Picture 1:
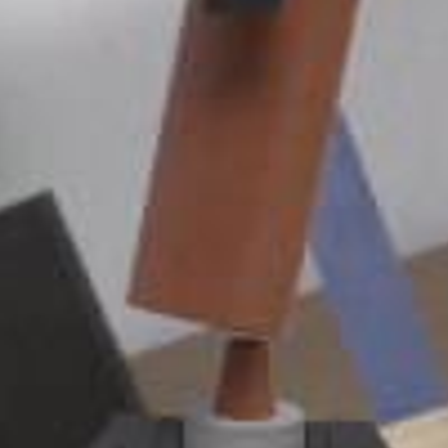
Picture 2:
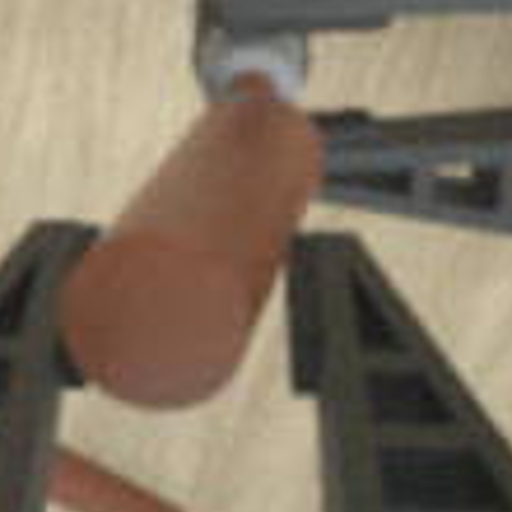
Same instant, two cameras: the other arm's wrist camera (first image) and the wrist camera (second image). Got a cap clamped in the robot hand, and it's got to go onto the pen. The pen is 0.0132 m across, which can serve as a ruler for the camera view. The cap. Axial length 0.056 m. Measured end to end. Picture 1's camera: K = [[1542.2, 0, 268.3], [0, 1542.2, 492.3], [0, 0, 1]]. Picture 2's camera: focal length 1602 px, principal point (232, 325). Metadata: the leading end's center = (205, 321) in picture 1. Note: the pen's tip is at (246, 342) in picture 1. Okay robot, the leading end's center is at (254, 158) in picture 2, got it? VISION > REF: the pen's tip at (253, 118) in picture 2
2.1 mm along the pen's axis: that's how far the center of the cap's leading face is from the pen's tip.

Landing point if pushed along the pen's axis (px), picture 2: (254, 150)
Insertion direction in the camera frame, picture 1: [-0.03, 0.95, 0.31]

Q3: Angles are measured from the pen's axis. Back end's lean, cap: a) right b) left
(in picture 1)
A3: a
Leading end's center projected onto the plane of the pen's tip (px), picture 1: (205, 342)

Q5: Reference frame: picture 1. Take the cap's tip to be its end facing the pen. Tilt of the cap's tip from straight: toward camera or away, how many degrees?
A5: Toward, 10°

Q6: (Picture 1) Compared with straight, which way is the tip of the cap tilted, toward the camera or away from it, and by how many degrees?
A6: Toward the camera, 10°
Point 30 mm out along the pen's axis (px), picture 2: (257, 240)
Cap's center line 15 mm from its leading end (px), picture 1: (237, 169)
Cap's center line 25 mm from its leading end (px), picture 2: (217, 218)
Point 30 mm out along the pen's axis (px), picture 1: (255, 27)
